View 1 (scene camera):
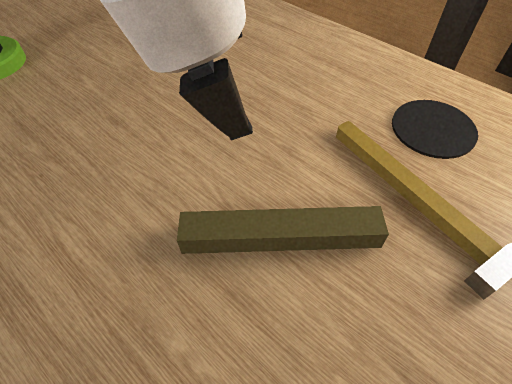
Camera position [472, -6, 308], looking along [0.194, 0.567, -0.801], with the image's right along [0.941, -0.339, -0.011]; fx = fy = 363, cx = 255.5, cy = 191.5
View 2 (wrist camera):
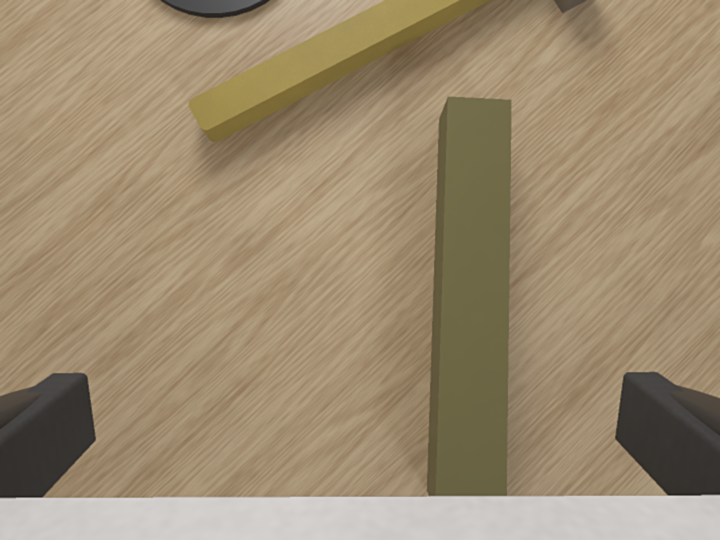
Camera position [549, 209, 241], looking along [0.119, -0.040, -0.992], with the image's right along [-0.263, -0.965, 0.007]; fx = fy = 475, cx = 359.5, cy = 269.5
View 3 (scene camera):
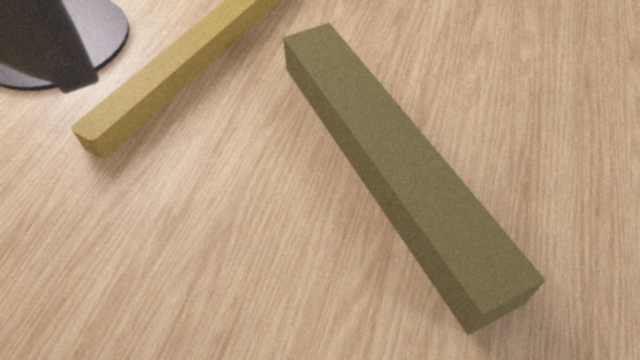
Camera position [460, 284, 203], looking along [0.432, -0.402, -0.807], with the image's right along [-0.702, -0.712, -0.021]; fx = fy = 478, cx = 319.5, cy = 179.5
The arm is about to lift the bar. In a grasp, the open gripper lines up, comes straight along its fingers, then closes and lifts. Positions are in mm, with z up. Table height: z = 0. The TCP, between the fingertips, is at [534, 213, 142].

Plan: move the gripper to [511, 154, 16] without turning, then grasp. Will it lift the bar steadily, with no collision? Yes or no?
Yes
